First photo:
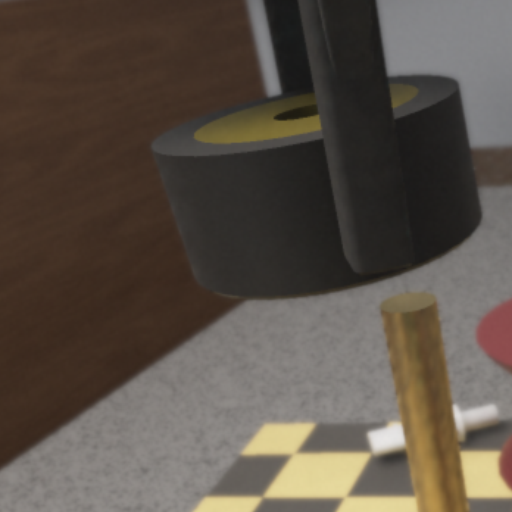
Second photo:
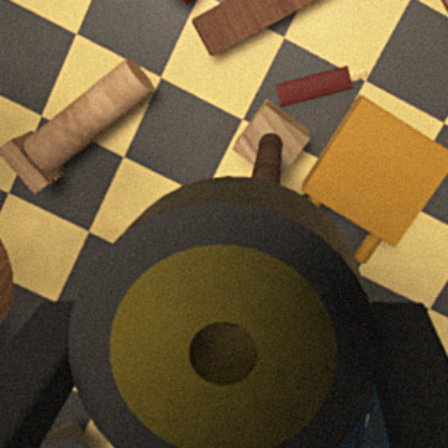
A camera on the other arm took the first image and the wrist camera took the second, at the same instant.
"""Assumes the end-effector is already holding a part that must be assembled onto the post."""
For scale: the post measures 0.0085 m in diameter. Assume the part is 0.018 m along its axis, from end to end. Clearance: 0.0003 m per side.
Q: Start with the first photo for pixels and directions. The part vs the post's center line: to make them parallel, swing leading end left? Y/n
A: Yes

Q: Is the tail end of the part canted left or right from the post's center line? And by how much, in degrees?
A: Left, 3 degrees

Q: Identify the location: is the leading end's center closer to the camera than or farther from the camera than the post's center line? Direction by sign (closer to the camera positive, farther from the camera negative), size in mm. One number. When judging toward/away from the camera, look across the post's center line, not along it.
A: 1.6

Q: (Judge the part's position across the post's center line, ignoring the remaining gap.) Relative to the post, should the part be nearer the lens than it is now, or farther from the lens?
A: Farther
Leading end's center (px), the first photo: [341, 244]
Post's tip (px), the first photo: [408, 302]
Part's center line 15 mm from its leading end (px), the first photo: [313, 136]
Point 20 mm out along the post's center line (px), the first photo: [384, 165]
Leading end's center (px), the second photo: [235, 299]
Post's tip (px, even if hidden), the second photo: [244, 315]
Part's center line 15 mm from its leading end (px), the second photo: [225, 342]
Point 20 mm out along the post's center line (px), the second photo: [235, 378]
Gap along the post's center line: 10.5 mm
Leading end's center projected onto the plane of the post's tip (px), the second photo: [240, 273]
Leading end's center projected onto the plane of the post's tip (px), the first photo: [355, 314]

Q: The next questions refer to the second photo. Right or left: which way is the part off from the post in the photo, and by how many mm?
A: Left, 2.0 mm

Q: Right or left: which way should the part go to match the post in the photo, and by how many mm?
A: Right, 2.0 mm
